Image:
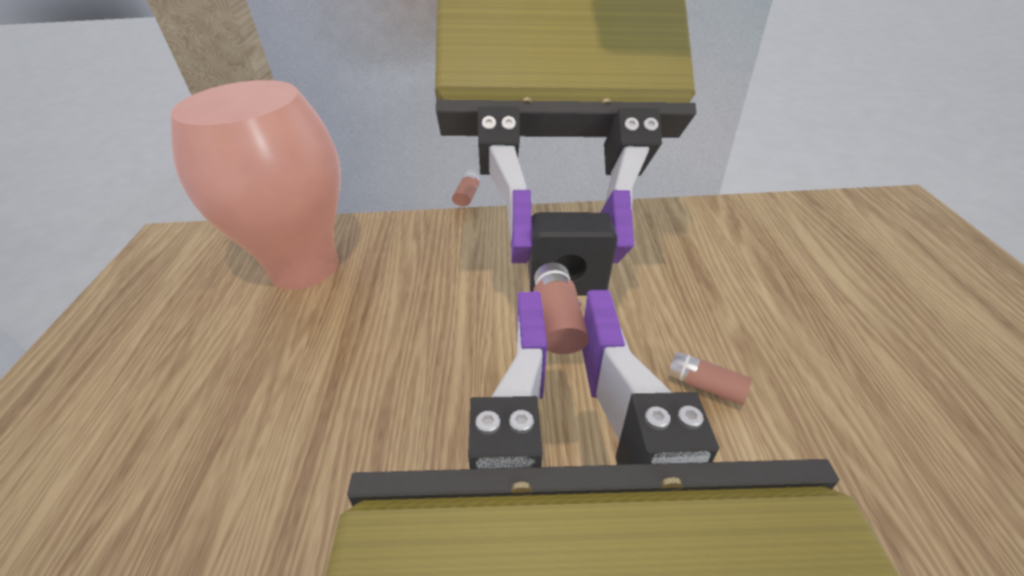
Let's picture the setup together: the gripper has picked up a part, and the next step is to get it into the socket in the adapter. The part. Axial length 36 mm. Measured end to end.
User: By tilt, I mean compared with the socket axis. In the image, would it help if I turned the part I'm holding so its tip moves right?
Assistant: Yes

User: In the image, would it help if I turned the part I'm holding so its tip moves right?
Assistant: Yes

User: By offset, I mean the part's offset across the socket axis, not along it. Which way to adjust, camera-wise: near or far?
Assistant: Far.

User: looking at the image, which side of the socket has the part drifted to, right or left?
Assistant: left

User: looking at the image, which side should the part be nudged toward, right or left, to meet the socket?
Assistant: right

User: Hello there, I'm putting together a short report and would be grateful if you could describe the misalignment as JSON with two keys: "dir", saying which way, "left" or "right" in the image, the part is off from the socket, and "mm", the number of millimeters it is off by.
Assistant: {"dir": "left", "mm": 7.6}

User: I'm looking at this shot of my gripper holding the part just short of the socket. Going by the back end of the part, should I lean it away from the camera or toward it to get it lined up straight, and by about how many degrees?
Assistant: Away from the camera, 2°

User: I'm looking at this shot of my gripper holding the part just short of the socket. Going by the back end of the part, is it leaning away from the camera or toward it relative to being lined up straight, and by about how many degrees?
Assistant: Toward the camera, 2°

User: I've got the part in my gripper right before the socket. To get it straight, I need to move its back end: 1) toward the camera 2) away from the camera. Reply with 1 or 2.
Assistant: 2
